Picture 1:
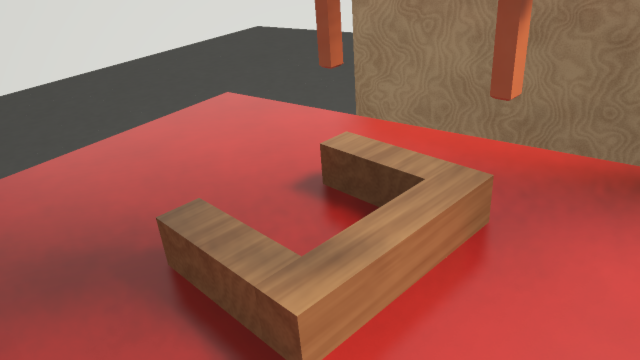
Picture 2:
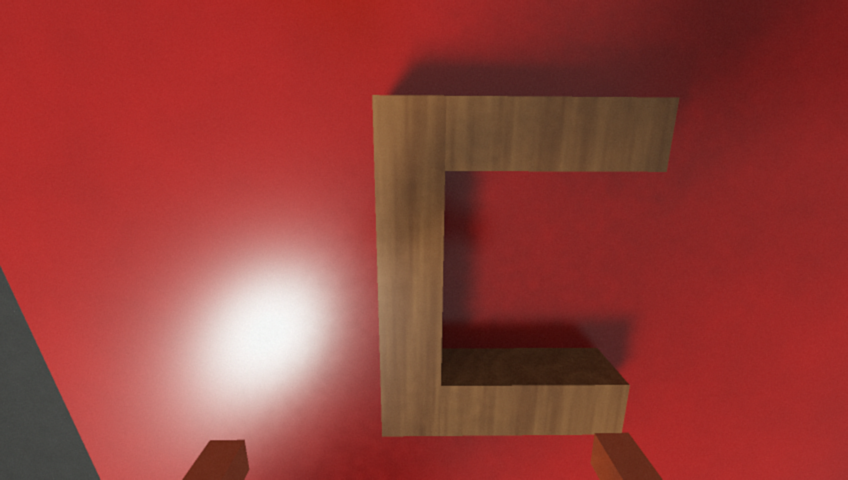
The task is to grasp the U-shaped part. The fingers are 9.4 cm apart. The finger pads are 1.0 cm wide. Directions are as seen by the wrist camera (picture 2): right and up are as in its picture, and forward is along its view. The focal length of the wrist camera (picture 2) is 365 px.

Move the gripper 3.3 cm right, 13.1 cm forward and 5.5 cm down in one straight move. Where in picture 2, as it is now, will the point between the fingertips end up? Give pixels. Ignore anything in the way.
[474, 416]

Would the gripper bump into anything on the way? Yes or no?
Yes
